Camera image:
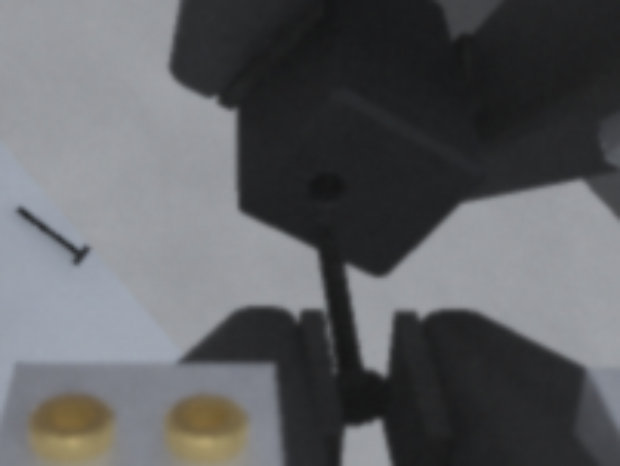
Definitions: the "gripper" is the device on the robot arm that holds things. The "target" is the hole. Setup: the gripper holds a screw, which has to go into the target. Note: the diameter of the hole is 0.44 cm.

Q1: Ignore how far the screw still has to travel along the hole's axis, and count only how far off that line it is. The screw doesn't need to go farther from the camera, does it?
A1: No, it doesn't.
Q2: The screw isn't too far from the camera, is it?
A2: Yes, it is.
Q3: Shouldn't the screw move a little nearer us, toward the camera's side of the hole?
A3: Yes
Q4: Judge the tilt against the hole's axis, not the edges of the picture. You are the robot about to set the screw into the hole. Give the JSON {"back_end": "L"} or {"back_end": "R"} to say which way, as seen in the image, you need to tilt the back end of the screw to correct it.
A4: {"back_end": "L"}
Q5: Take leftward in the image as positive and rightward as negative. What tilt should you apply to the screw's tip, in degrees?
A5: -2.8°
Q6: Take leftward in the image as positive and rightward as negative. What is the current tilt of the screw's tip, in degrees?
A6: 2.8°
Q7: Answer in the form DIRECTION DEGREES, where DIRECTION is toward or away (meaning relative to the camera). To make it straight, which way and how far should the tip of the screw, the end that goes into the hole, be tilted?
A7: away 4.4
